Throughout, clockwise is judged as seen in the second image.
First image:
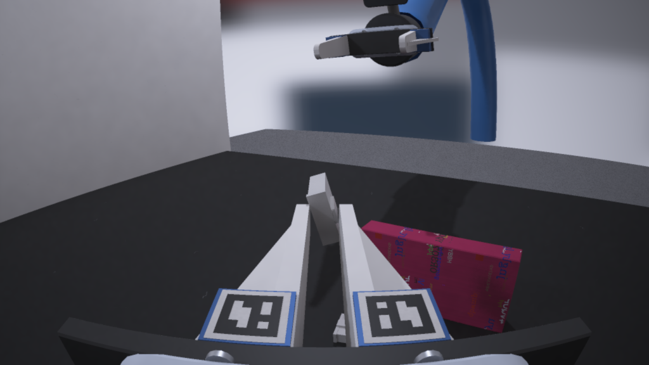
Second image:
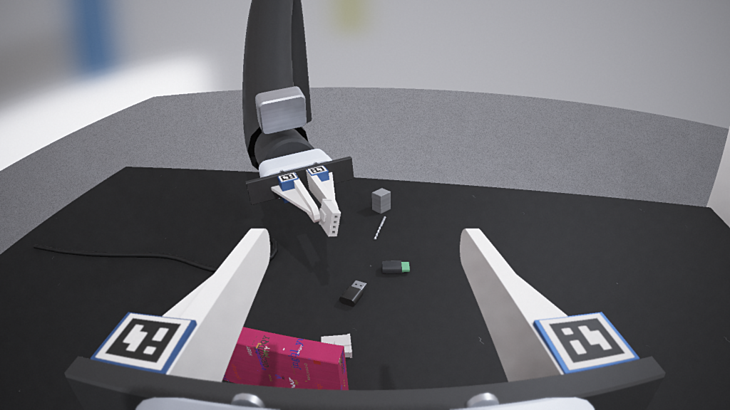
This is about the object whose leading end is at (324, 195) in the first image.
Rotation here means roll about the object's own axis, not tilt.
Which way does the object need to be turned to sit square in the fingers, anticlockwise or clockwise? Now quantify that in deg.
17° anticlockwise
